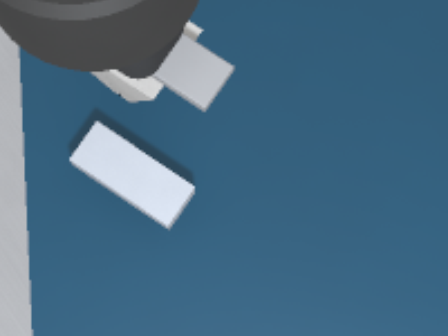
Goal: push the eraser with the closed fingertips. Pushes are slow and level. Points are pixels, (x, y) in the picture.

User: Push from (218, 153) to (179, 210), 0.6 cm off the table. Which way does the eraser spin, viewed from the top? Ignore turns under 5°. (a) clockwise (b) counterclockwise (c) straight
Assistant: a
